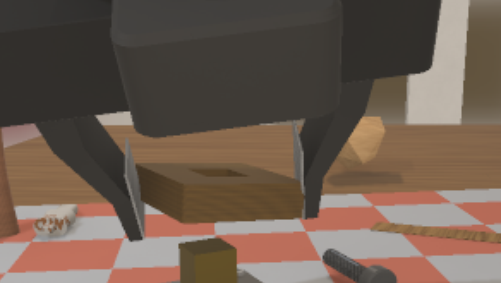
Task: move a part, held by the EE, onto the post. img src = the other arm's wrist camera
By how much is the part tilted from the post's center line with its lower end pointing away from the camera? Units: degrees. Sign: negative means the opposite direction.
-3
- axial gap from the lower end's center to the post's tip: 14.4 mm
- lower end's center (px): (215, 207)
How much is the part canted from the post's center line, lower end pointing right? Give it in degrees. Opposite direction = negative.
-6
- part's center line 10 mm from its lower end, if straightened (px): (214, 180)
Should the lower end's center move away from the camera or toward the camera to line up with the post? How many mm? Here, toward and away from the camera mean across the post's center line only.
0.0 mm
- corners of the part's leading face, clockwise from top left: (132, 196), (241, 194), (304, 218), (182, 224)
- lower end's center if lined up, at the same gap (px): (205, 207)
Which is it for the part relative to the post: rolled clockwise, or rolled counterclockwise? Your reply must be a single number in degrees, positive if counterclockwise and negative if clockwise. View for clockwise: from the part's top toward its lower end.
3
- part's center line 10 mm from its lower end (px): (217, 179)
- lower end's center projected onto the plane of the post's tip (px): (216, 245)
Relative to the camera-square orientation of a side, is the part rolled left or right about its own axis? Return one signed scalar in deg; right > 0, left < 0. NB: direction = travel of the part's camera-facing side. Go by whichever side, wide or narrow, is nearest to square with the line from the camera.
27
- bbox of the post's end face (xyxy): [178, 237, 236, 255]
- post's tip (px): (207, 245)
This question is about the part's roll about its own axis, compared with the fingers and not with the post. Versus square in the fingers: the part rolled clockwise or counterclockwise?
counterclockwise
